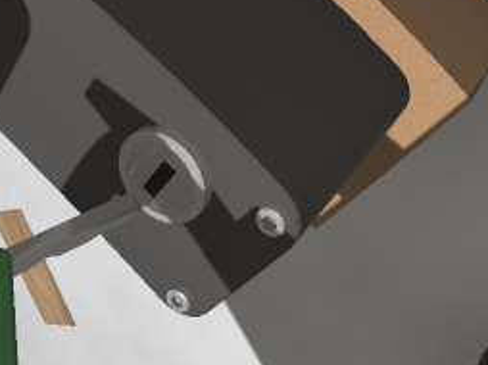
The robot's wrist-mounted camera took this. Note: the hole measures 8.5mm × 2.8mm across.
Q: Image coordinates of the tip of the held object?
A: (134, 205)
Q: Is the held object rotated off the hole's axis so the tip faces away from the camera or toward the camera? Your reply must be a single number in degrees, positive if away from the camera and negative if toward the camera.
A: -0.5
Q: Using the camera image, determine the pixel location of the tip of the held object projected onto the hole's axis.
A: (144, 191)
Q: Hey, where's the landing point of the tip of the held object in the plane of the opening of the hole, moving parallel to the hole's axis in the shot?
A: (148, 193)
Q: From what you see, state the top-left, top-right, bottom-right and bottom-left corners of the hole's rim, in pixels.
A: (164, 159), (176, 172), (153, 198), (142, 186)
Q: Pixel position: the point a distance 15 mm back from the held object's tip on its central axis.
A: (69, 235)
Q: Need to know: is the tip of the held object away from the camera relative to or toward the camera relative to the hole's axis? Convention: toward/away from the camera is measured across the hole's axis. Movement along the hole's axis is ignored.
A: away
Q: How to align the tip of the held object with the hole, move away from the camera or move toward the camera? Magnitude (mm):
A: 4.3 mm toward
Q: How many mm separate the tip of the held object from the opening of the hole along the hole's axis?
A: 4.4 mm
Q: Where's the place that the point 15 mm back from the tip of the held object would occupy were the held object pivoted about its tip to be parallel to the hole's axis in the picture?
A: (80, 250)
